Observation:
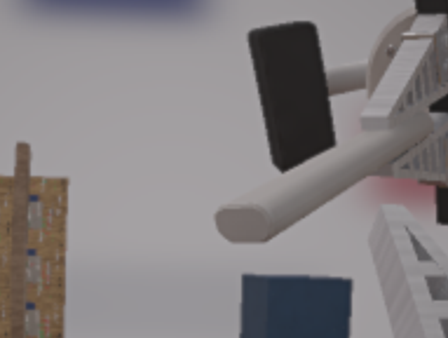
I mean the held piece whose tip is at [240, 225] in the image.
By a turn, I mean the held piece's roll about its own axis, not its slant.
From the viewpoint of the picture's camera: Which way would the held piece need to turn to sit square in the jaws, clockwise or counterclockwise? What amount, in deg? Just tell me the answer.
clockwise, 8 deg
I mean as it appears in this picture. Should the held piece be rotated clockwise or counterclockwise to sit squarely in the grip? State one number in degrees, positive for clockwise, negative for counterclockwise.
8
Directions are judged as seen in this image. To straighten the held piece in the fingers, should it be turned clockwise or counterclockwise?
clockwise
